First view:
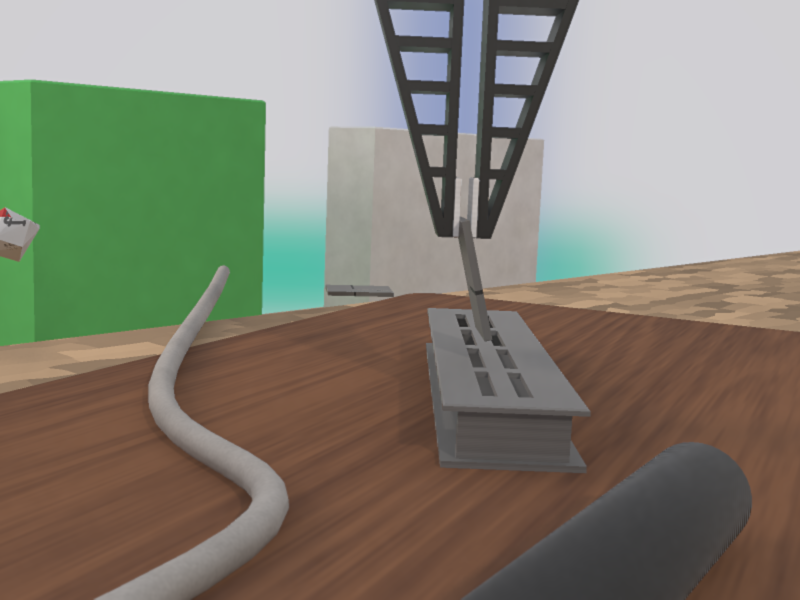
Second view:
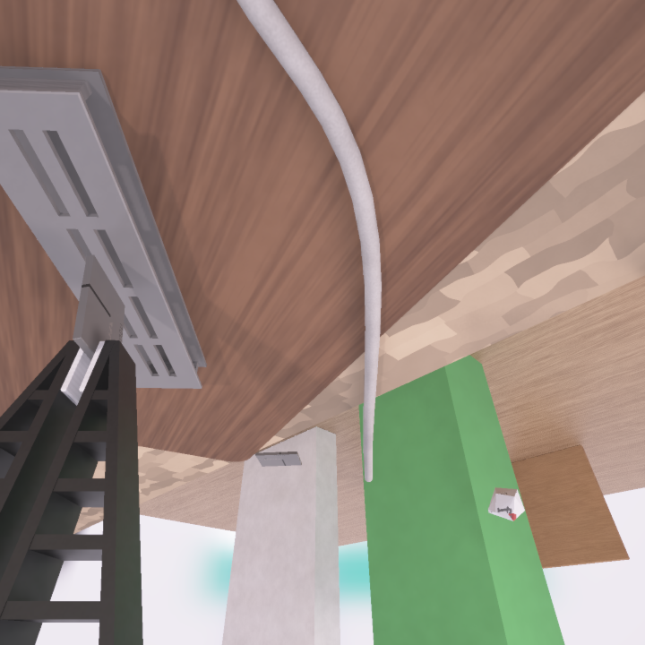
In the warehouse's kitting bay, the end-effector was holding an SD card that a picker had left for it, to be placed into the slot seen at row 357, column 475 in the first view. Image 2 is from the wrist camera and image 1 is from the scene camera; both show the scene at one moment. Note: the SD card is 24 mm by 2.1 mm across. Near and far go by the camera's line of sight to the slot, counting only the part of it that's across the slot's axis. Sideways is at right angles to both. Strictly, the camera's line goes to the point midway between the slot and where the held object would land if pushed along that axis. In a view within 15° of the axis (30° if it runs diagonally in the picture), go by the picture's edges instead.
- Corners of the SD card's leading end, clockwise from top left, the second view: (86, 255), (94, 254), (124, 305), (118, 306)
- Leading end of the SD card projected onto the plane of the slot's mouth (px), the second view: (113, 269)

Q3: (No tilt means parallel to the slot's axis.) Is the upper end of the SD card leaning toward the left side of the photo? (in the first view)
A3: Yes
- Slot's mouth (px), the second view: (114, 260)
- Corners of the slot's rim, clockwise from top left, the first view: (466, 348), (478, 348), (486, 367), (472, 367)

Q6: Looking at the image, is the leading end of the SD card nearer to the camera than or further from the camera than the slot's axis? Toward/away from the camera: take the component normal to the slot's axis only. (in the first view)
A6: Further

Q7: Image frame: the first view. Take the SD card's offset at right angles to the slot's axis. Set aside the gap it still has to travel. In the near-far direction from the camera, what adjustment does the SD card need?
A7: Move it nearer the camera.
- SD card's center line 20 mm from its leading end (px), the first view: (469, 262)
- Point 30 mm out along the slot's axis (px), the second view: (80, 333)
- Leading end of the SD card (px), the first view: (483, 333)
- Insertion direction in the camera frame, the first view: [-0.04, 0.99, 0.15]
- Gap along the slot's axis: 5.9 mm
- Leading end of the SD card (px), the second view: (107, 282)
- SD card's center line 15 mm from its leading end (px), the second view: (103, 317)
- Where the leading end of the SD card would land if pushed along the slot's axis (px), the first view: (482, 354)

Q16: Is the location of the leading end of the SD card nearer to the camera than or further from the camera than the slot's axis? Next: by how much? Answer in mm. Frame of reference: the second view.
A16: 4.5 mm further

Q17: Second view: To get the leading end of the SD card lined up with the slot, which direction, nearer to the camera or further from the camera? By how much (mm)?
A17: 4.5 mm nearer
